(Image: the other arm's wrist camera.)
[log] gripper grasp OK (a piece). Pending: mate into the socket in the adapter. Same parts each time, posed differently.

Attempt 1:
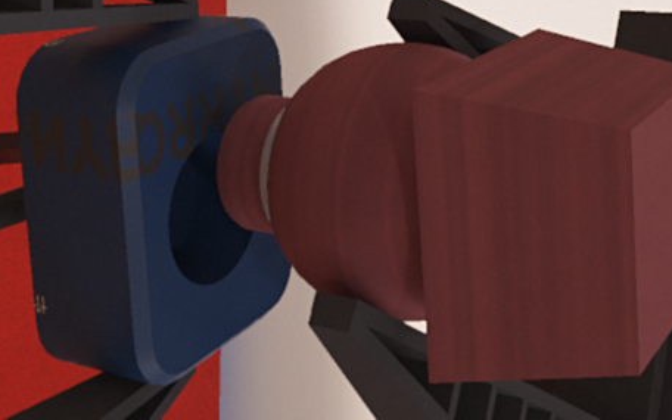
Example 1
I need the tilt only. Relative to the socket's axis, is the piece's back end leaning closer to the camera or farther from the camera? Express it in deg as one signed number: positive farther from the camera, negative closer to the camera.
-2
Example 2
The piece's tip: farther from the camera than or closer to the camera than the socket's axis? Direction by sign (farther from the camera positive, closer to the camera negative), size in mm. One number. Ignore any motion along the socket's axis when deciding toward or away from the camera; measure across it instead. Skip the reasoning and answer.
0.4
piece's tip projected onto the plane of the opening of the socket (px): [226, 157]
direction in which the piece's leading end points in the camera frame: [-0.86, -0.01, 0.51]

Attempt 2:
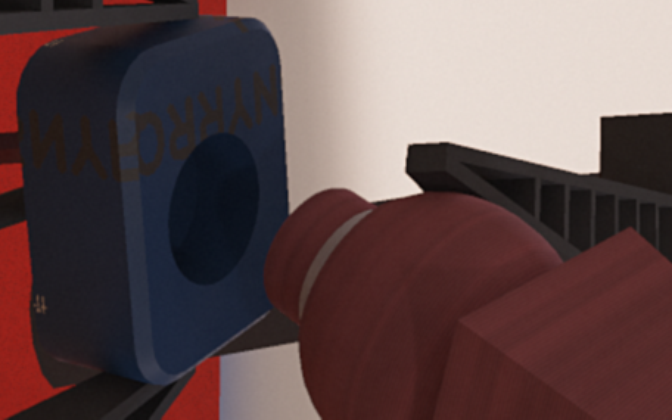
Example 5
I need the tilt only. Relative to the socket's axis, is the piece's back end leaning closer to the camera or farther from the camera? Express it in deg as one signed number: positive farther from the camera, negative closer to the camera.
-5
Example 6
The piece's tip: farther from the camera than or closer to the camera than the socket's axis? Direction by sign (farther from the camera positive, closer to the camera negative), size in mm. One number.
3.8
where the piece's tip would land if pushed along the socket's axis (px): [230, 233]
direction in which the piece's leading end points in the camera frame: [-0.72, -0.34, 0.60]

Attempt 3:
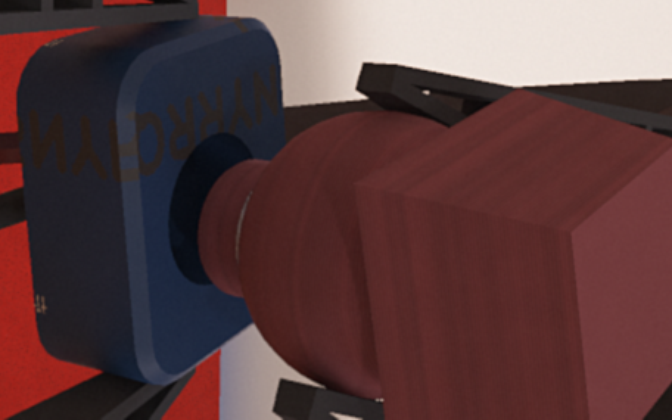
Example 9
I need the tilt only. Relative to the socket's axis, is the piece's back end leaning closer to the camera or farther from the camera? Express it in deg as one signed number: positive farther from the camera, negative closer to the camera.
-8
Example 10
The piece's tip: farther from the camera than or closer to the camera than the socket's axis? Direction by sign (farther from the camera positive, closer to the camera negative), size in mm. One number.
1.1
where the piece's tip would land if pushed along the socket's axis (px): [219, 222]
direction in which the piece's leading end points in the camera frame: [-0.80, 0.00, 0.60]
